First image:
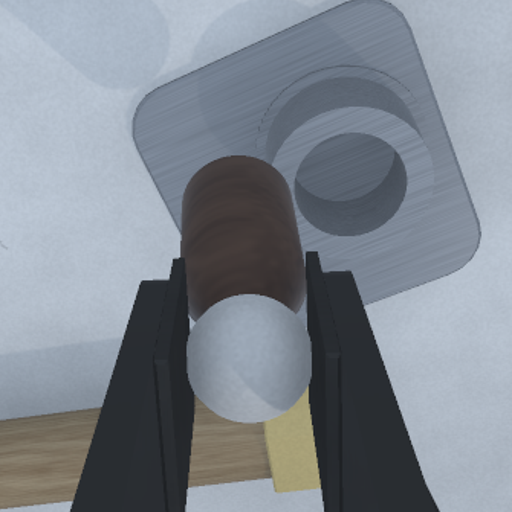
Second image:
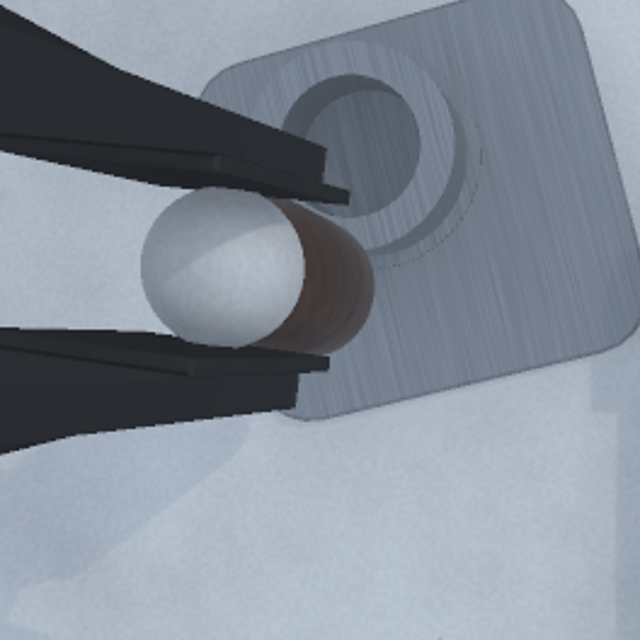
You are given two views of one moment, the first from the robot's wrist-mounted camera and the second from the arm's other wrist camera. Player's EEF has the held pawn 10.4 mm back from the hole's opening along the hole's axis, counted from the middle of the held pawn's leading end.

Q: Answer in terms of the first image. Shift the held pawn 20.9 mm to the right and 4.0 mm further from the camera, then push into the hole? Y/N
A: Yes. It's already straight, so go ahead.
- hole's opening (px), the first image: (350,186)
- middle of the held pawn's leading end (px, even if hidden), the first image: (236,205)
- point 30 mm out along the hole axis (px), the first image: (368,258)
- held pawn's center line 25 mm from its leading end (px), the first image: (242,272)
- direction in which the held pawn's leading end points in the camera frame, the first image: [0.03, -0.54, 0.84]
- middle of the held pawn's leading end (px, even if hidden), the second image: (304,287)
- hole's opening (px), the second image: (349,145)
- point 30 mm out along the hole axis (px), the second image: (307,121)
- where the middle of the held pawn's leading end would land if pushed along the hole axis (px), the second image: (319,288)
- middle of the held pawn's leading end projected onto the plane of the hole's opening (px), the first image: (236,183)
